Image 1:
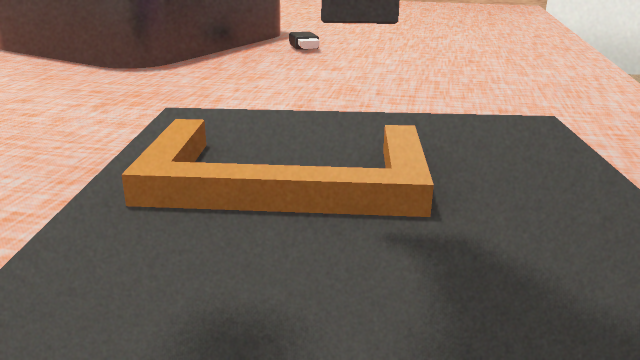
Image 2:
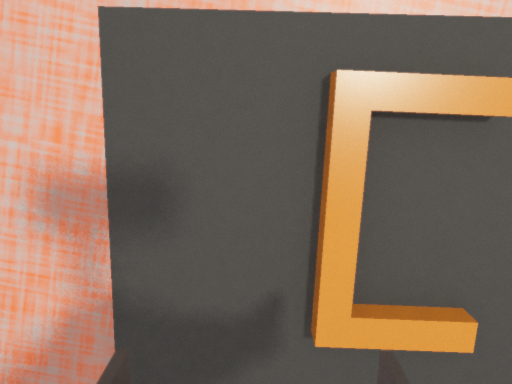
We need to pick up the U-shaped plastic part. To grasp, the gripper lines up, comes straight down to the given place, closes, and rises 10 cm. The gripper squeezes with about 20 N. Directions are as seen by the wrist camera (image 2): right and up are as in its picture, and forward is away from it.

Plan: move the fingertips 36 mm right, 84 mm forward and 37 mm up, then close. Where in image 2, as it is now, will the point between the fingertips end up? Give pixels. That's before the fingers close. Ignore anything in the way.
(324, 231)

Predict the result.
It's held firmly, and lifts cleanly.
